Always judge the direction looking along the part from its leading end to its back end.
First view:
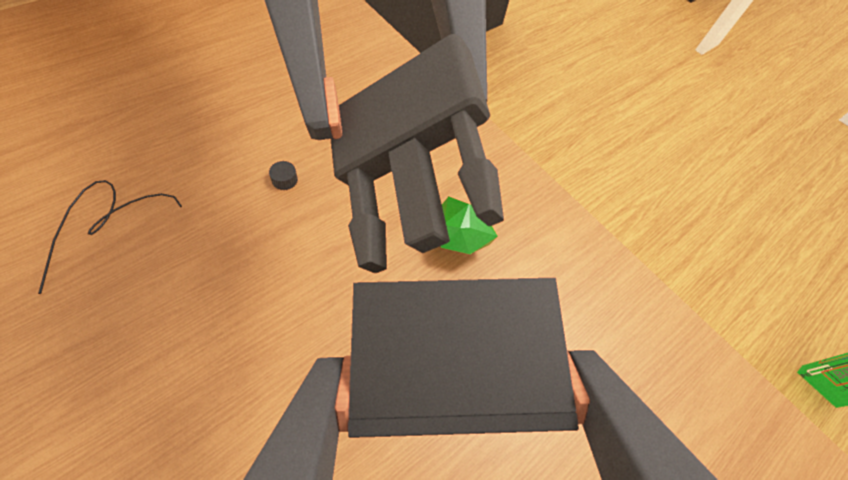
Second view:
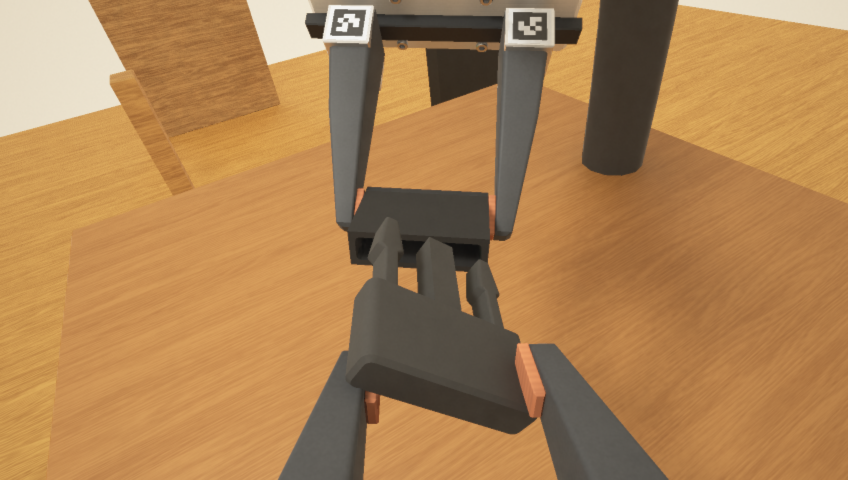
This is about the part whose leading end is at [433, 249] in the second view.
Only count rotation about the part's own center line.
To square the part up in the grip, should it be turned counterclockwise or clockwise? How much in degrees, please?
31° clockwise
